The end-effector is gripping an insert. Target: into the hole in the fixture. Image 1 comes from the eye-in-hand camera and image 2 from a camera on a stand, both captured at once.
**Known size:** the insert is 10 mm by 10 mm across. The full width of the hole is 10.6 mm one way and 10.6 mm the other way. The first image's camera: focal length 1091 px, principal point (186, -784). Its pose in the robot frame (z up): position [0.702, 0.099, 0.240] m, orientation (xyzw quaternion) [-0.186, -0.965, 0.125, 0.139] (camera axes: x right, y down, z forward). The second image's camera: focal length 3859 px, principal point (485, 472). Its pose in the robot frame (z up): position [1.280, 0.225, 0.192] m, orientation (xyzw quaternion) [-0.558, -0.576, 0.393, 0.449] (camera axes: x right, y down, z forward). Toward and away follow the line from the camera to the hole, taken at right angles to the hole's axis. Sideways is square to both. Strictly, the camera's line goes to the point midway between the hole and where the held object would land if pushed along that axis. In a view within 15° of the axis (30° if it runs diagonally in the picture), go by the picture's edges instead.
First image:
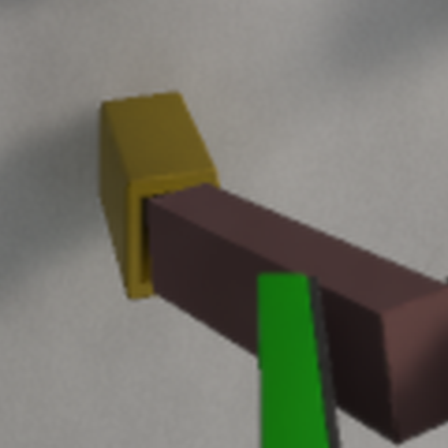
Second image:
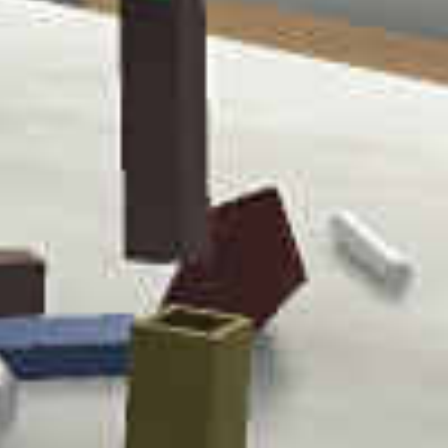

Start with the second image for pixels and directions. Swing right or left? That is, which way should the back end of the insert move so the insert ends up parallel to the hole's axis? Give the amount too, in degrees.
4.6° right
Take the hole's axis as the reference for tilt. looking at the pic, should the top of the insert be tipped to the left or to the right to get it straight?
right
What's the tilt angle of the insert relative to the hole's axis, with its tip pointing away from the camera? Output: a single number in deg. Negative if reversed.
-19.5
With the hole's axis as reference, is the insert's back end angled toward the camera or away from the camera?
away
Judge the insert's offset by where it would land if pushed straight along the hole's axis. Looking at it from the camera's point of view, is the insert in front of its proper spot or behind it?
behind
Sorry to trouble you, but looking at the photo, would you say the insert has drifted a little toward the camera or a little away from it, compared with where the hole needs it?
away
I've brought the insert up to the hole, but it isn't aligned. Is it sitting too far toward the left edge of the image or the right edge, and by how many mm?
The left edge, 4.3 mm
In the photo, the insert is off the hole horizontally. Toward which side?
The left side
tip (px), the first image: (179, 235)
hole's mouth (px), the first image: (174, 234)
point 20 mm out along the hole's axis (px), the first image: (205, 319)
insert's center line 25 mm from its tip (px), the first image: (269, 282)
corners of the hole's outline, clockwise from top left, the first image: (139, 197), (206, 186), (208, 271), (140, 283)
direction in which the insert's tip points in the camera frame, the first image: [-0.47, 0.46, 0.75]
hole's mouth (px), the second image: (192, 321)
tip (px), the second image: (167, 260)
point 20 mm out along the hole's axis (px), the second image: (199, 194)
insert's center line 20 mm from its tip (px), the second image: (164, 130)
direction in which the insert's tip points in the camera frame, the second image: [0.03, 1.00, -0.04]
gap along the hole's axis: 9.2 mm
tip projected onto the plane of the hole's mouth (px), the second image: (164, 317)
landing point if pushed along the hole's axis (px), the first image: (166, 200)
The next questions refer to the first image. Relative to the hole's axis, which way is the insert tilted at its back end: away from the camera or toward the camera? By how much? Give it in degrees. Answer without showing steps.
5.4° toward
